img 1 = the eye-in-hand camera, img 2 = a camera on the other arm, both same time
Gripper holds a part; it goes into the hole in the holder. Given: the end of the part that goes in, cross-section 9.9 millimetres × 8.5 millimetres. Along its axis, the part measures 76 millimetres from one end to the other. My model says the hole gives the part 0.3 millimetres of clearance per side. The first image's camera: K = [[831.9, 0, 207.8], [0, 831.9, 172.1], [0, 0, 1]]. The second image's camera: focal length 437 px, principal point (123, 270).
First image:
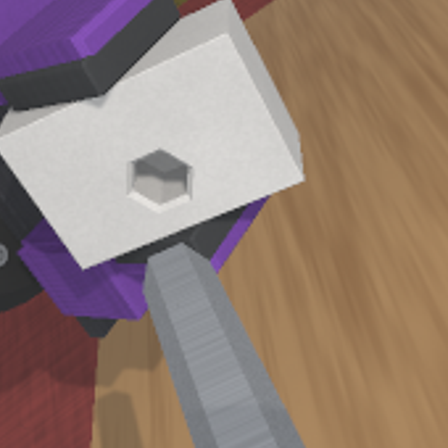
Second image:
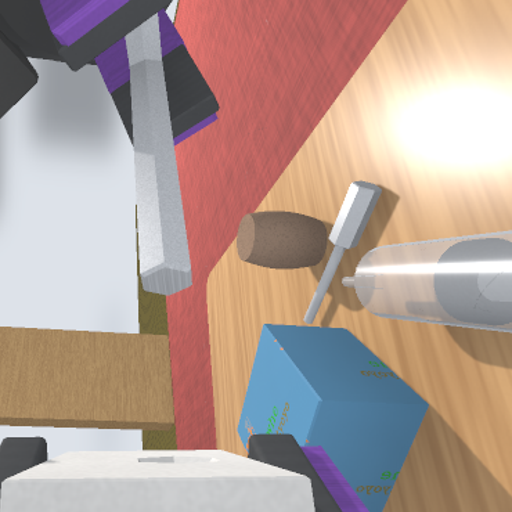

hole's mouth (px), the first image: (159, 181)
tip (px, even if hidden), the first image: (175, 273)
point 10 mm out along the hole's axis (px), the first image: (154, 214)
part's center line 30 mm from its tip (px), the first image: (232, 409)
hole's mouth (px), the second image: (177, 459)
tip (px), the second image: (166, 282)
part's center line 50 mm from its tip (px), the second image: (150, 112)
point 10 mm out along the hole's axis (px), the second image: (173, 385)
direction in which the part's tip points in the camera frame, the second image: [0.02, 0.80, -0.60]
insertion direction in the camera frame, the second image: [0.01, 0.94, -0.33]
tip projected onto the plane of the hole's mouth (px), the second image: (175, 456)
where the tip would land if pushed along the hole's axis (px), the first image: (187, 171)

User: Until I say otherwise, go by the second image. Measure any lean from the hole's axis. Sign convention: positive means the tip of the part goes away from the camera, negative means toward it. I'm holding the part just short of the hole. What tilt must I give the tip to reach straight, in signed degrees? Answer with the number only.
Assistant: 18

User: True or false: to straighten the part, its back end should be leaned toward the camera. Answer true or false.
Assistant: true

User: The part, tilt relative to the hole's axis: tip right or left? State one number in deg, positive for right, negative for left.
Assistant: +2

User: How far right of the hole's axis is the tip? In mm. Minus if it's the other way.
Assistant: 0

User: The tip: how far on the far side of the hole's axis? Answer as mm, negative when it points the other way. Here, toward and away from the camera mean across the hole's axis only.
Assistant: +5

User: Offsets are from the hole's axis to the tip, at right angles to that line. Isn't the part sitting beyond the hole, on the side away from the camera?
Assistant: Yes

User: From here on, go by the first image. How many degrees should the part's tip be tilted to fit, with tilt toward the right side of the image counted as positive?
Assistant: 14°

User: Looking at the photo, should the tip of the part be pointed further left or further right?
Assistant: It should be pointed further right.
